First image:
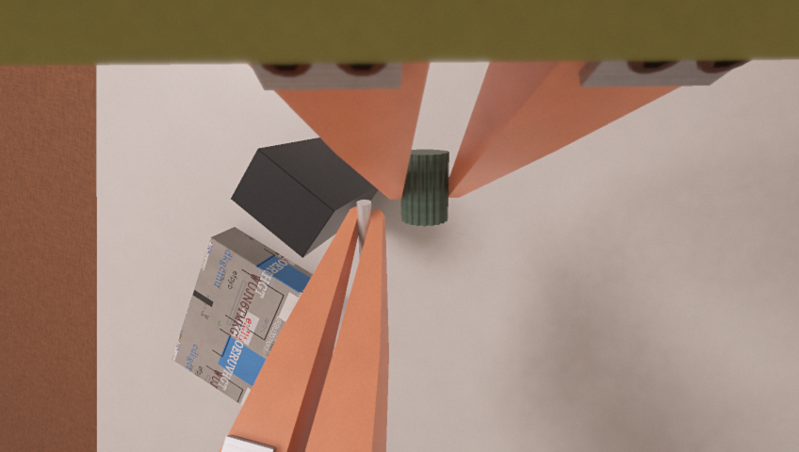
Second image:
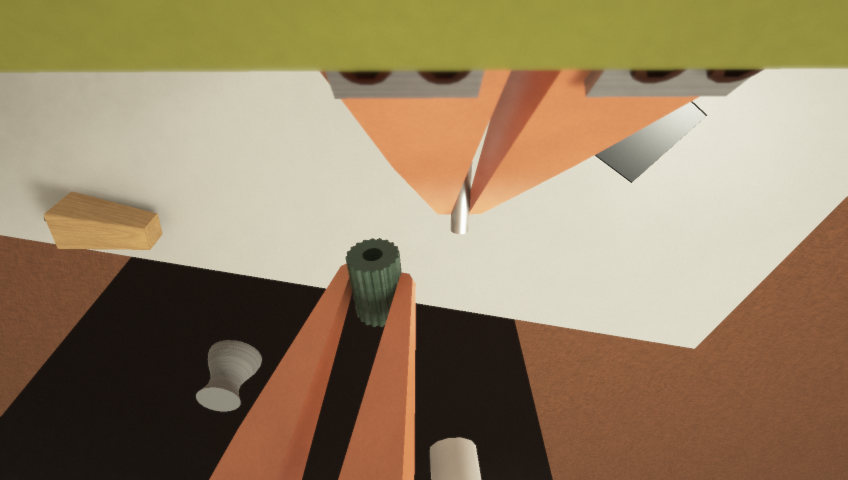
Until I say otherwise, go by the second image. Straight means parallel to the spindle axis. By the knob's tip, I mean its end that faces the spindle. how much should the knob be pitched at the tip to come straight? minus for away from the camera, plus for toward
-7°
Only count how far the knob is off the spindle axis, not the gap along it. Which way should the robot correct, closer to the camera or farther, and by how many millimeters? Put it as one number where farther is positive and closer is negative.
+12.6 mm
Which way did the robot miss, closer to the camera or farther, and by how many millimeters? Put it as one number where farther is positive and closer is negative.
-12.6 mm
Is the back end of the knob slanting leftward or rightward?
It slants rightward.
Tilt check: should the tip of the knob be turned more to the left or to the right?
right
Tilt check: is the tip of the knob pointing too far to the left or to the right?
left
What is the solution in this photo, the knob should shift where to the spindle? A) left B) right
B
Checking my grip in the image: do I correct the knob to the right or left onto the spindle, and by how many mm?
Right, 27.2 mm
